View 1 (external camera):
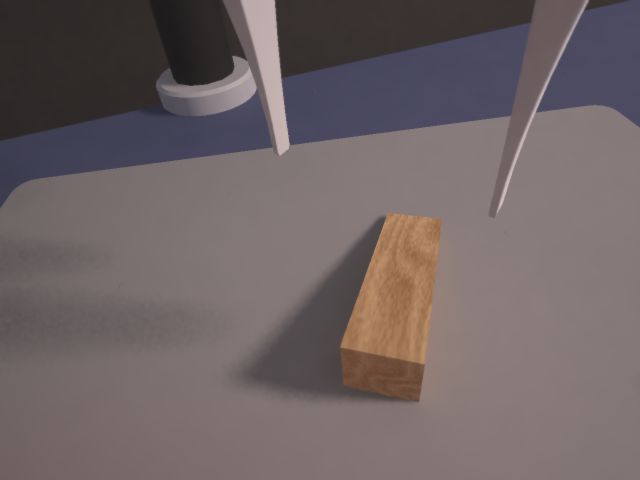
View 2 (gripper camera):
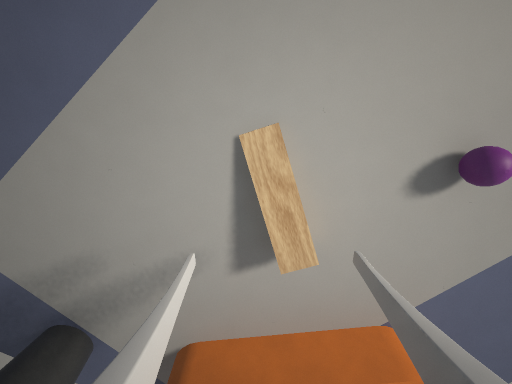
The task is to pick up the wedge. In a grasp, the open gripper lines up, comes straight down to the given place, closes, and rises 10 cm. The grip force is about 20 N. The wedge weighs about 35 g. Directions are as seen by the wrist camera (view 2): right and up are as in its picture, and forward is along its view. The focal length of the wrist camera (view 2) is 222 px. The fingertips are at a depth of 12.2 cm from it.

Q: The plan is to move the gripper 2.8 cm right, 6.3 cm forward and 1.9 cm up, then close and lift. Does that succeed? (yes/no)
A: yes
